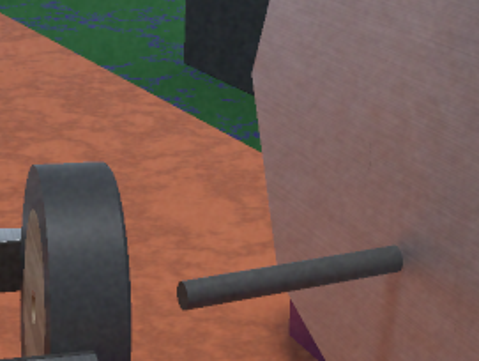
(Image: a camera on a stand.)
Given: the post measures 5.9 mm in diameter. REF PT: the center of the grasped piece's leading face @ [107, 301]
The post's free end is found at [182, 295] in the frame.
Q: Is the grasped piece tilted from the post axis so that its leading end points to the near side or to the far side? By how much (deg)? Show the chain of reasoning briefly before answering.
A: Leading end at [107, 301]
10 mm back along its center line: [56, 305]
If it were straight, that would be at [57, 309]
The difference has a component of 2.2 px to the far side
At about 1.45 px/mm, that's 2.2 / 1.45 = 1.5 mm
Its back end leans asin(1.5 / 10) = 9° that way, so its leading end points to the near side
Answer: near side, 9 deg
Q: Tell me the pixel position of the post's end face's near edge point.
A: [187, 295]
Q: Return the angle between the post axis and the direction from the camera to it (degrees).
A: 69 deg
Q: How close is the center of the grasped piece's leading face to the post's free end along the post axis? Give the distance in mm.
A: 15.6 mm
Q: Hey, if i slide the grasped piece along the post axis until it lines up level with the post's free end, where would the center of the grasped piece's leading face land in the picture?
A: [181, 288]
